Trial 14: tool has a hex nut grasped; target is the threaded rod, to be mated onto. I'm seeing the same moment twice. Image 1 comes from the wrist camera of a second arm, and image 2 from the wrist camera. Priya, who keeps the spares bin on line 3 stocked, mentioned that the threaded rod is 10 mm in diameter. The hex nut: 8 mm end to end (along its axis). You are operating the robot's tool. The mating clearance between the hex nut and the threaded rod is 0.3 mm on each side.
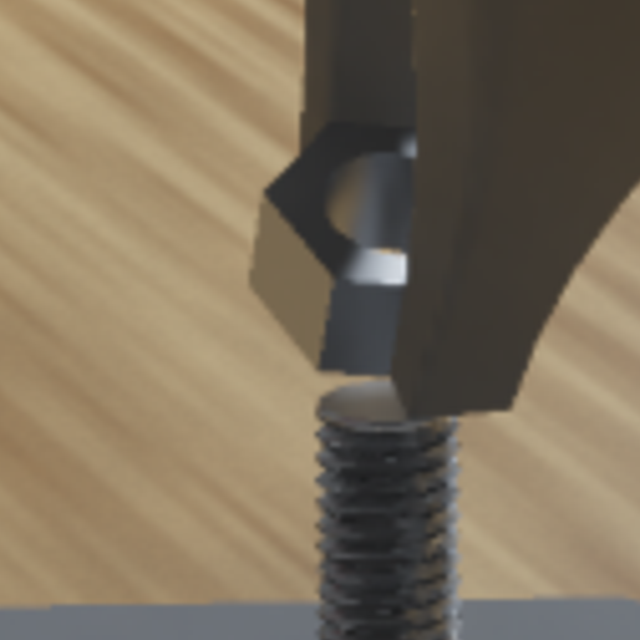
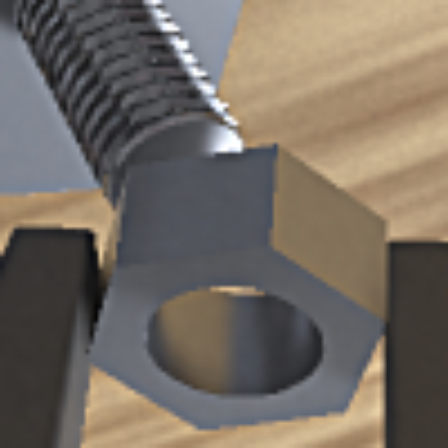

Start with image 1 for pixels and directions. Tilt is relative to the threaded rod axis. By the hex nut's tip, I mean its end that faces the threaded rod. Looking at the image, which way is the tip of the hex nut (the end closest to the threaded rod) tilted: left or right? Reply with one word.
left
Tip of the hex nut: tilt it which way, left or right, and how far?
8° to the right
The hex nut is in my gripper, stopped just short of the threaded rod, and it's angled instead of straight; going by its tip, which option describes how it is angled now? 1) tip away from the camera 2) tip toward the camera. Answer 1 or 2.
1
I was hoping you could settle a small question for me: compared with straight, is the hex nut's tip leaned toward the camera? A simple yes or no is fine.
No
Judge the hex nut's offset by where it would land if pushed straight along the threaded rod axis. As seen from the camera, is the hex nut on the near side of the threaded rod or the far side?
far
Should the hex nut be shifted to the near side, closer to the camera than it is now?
Yes
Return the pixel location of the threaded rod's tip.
[387, 400]
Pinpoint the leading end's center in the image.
[383, 300]
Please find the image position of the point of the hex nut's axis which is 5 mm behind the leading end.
[394, 244]
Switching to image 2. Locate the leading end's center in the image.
[241, 239]
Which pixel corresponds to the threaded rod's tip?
[178, 174]
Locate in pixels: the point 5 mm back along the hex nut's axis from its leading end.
[237, 299]
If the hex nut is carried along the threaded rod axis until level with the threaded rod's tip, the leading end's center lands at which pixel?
[201, 171]
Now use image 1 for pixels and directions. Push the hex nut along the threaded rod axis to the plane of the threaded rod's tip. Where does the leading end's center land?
[384, 393]
